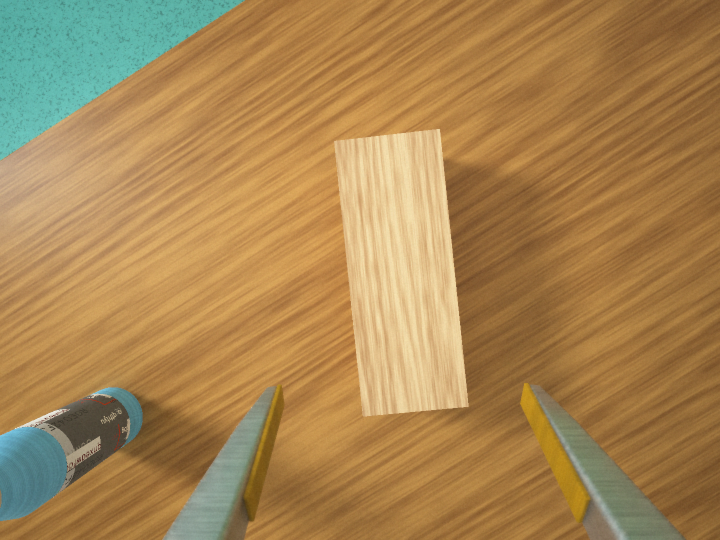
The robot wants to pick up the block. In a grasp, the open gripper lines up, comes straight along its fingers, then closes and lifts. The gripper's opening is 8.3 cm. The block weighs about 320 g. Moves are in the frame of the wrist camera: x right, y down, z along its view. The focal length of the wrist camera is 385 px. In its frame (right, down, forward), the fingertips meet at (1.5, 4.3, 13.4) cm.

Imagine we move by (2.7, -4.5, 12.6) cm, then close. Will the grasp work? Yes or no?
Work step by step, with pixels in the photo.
Open fingertips: (360, 268) and (483, 266)
Their height above the table: 2.0 cm
Way in: a finger hits the block at (359, 302).
Answer: No

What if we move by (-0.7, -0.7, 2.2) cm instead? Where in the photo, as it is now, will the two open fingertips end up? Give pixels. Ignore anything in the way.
(277, 358) and (481, 357)

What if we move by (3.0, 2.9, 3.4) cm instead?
(367, 436) and (558, 435)

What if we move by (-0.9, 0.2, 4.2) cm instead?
(282, 369) and (463, 367)

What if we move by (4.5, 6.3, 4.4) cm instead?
(397, 498) and (578, 499)

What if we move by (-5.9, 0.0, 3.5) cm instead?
(166, 368) and (353, 367)

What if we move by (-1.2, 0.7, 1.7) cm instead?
(260, 397) and (471, 396)

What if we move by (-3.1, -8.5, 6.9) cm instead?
(250, 192) and (407, 189)
